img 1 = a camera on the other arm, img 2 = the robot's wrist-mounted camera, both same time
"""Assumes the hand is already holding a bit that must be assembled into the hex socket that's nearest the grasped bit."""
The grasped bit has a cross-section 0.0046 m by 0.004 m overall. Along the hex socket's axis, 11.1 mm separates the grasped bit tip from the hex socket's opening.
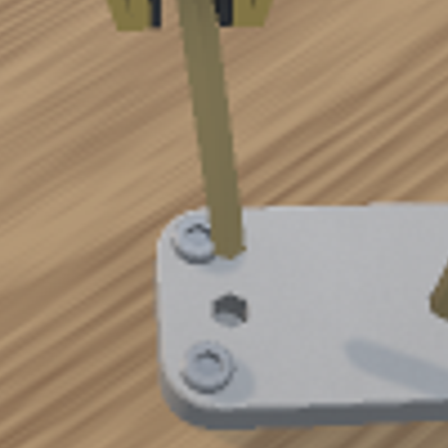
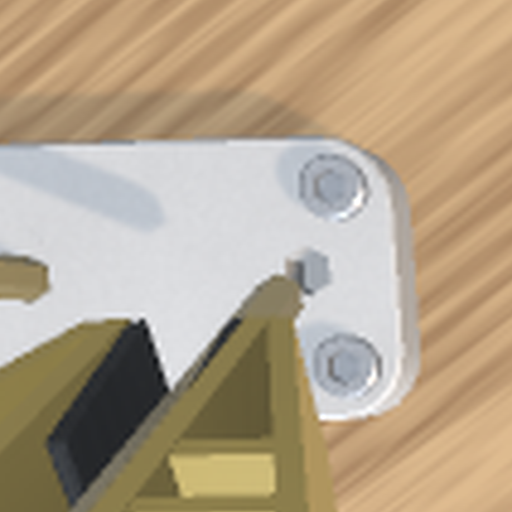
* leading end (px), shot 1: [229, 247]
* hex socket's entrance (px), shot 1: [230, 310]
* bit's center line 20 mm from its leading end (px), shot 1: [213, 126]
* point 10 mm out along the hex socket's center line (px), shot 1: [239, 274]
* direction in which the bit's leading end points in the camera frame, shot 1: [0.19, 0.75, 0.63]
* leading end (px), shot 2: [280, 295]
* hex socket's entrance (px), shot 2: [307, 270]
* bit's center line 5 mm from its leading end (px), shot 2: [272, 307]
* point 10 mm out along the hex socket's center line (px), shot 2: [270, 264]
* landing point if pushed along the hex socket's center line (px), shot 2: [321, 301]
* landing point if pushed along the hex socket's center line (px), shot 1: [219, 289]

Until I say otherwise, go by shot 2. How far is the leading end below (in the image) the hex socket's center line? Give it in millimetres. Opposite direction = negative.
2.9

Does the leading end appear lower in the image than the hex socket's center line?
yes

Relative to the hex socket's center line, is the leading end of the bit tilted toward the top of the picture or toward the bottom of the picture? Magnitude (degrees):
up, 14°

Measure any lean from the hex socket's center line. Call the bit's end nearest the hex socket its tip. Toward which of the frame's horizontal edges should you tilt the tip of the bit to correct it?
Toward the bottom edge

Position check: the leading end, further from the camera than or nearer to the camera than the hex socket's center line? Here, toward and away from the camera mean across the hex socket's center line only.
nearer

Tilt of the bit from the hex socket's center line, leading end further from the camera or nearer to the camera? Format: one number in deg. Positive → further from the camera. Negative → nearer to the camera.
13
